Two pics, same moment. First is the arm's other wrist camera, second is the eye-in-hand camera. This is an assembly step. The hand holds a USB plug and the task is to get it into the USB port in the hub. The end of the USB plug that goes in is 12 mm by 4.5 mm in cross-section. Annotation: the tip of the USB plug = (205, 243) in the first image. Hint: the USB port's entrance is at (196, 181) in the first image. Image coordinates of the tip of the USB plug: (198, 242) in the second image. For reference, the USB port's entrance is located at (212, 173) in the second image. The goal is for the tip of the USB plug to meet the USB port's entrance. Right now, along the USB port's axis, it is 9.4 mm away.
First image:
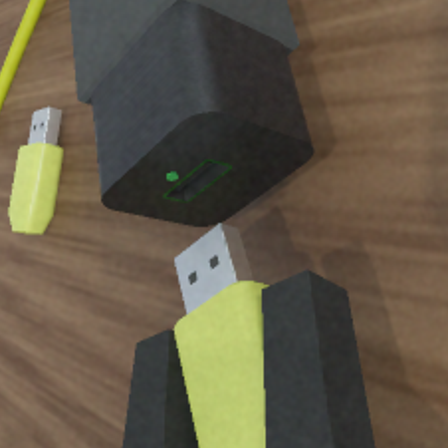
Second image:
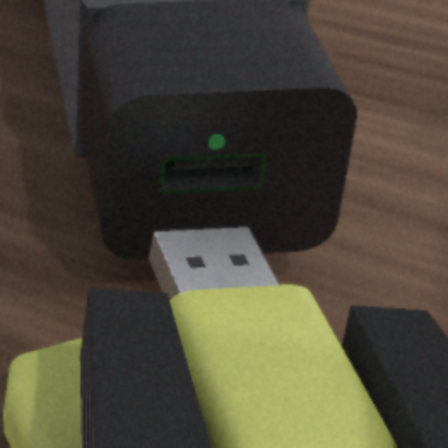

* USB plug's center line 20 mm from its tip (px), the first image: (234, 353)
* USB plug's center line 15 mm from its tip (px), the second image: (242, 335)
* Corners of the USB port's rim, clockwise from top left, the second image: (165, 160), (262, 156), (258, 185), (163, 190)
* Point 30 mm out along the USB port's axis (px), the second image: (277, 356)
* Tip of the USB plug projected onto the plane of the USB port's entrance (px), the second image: (182, 191)
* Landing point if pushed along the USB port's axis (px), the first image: (197, 195)

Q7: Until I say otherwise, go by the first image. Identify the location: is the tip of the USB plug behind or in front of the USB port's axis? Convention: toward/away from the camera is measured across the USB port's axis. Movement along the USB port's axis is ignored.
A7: Behind

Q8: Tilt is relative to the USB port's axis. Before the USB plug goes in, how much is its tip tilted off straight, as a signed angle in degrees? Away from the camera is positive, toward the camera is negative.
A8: +5°

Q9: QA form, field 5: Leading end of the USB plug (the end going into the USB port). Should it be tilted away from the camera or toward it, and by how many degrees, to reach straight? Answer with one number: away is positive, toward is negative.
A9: -5°

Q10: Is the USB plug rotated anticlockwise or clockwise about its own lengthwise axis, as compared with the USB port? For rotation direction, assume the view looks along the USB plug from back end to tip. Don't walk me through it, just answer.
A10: Clockwise

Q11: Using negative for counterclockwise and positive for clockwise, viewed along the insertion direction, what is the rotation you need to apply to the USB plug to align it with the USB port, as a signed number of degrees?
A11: -6°

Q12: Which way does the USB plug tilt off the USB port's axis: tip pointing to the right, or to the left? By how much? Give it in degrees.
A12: 4° left

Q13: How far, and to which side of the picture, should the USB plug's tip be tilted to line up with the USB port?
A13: 4° to the right
